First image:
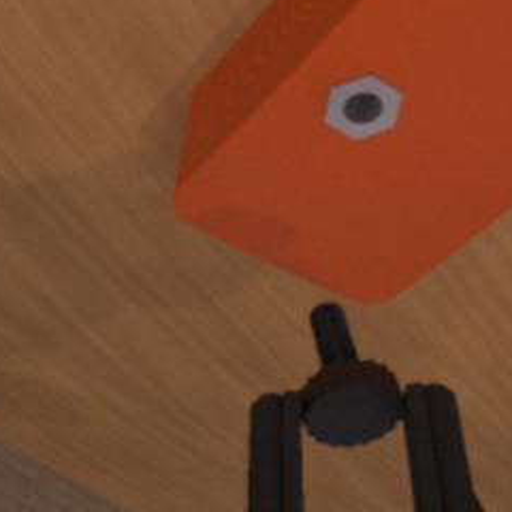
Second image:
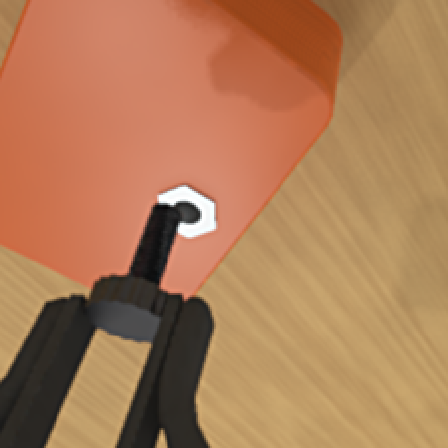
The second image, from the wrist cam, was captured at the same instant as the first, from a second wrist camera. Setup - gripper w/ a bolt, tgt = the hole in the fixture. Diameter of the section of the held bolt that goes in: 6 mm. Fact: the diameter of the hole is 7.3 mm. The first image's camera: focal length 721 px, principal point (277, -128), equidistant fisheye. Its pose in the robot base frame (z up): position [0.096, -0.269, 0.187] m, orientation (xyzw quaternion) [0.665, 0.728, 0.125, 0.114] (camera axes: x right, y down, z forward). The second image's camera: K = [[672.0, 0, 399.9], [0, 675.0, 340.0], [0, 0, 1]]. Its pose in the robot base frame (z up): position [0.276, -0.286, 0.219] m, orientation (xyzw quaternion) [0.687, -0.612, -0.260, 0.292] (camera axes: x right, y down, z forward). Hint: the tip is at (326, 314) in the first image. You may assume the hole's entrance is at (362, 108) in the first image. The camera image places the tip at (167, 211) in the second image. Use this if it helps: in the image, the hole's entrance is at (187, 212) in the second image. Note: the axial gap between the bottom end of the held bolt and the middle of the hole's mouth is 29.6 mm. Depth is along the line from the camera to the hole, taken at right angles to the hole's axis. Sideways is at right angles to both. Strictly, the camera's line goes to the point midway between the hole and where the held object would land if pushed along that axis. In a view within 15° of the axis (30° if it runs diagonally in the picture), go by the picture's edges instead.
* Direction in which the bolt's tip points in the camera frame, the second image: [0.11, -0.87, 0.48]
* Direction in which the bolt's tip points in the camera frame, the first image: [-0.11, -0.08, 0.99]
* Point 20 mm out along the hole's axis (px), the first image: (375, 185)
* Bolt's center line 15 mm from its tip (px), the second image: (144, 277)
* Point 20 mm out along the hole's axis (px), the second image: (167, 266)
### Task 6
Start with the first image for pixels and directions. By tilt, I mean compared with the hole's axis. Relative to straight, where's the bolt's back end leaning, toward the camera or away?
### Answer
It's leaning toward the camera.
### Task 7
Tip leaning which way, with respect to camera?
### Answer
Away from the camera.
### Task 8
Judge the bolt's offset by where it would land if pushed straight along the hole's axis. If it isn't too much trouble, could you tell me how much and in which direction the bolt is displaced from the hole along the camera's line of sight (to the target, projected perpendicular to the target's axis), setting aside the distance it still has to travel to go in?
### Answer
20.4 mm away from the camera
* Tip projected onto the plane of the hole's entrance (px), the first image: (318, 193)
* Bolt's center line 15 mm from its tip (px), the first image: (343, 373)
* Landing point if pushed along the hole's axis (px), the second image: (200, 131)
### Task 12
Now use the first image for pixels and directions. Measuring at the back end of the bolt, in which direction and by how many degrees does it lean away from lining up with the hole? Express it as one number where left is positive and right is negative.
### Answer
-8°
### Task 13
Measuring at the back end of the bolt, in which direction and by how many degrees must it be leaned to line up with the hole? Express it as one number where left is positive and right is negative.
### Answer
+8°
